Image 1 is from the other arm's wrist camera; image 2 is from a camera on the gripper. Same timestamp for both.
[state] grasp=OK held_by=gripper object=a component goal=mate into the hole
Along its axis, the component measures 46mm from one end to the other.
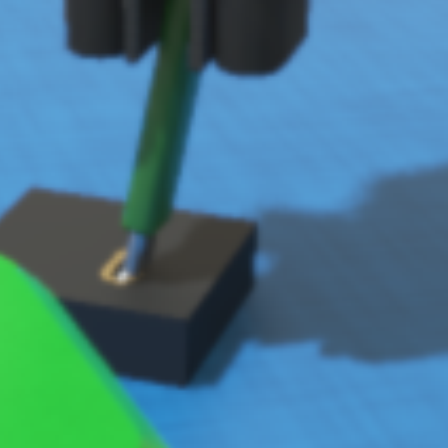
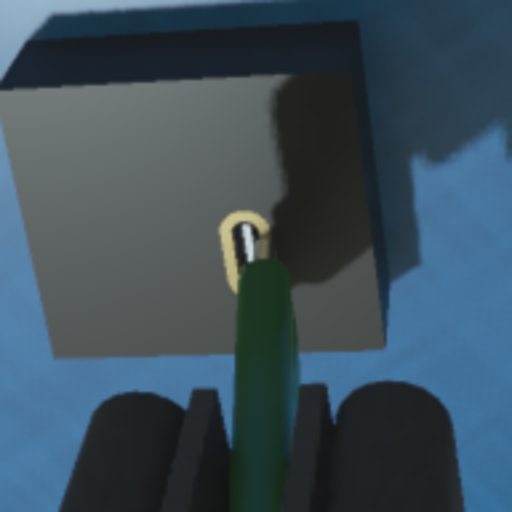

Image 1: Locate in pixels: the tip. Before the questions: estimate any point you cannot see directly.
(136, 267)
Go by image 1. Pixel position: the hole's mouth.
(127, 265)
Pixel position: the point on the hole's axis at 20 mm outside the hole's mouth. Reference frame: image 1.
(127, 137)
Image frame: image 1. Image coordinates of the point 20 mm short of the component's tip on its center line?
(164, 137)
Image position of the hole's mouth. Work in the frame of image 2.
(249, 255)
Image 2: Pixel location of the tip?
(268, 272)
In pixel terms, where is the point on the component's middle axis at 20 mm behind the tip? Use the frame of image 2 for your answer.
(268, 380)
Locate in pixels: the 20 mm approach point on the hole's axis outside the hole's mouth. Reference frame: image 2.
(218, 388)
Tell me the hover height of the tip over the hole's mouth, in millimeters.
0.7
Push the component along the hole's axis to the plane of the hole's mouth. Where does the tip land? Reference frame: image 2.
(269, 267)
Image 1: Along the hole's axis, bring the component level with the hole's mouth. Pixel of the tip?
(136, 272)
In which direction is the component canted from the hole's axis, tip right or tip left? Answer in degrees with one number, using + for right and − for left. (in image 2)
-6
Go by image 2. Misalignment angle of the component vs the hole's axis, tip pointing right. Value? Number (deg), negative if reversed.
-6
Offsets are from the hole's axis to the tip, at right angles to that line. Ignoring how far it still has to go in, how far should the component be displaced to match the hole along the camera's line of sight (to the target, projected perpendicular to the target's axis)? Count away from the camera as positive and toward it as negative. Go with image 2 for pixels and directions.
-1.0 mm
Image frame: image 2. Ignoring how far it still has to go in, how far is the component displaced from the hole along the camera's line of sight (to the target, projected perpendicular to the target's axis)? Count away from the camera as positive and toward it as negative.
+1.0 mm
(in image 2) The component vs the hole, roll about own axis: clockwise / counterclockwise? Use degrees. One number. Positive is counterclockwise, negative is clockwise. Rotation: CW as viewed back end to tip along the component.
1
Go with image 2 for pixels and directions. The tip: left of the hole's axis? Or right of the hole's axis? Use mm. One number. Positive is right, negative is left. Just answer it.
2.4
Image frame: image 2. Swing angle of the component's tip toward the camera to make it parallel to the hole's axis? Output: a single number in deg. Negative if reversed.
10
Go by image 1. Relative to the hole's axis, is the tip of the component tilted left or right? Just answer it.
Left
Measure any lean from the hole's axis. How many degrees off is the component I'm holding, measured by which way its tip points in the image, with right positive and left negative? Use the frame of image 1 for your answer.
-11°
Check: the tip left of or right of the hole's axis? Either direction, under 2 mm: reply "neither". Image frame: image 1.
neither
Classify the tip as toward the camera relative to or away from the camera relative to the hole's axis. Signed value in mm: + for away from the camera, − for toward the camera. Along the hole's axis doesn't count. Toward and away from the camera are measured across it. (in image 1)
-2.2
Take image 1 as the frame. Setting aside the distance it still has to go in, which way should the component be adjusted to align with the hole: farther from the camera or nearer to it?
Farther
